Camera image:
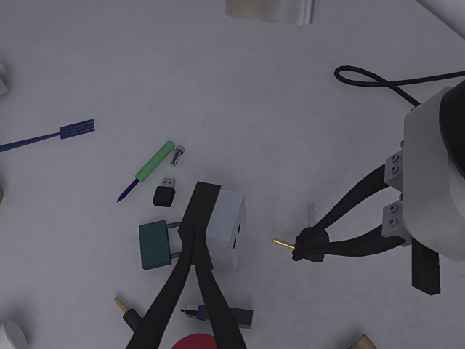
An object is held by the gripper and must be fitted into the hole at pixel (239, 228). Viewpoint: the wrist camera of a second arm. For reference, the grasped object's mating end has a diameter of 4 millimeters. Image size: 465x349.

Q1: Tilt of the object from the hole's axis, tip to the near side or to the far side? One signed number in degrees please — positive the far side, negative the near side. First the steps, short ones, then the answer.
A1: If it were straight, the object would be seen about 85° from end-on
It's seen about 99° from end-on
Its rear end leans 99 - 85 = 14° to the far side, so its tip points to the near side
Final answer: -14

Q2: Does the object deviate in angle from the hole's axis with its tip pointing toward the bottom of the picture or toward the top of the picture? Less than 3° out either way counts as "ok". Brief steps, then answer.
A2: Tip at (272, 239)
30 mm back along its center line: (309, 253)
If it were straight, that would be at (312, 248)
The difference has a component of 5.8 px toward the bottom of the picture
At about 1.35 px/mm, that's 5.8 / 1.35 = 4.3 mm
Its rear end leans asin(4.3 / 30) = 8° that way, so its tip points toward the top of the picture
Final answer: up

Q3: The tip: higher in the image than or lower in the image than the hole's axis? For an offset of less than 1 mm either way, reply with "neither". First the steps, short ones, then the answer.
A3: Tip at (272, 239), hole at (239, 228)
Gap along the axis ≈ 27.9 mm
Pushed straight in, it lands at (236, 232)
Its miss has a component of 4.0 px toward the bottom of the picture
Scale that way ≈ 1.29 px/mm
Offset = 4.0 / 1.29 = 3.1 mm
Final answer: lower

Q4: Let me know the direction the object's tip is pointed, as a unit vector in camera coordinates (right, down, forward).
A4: [-0.94, -0.34, -0.01]

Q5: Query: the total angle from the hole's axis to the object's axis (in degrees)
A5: 16°
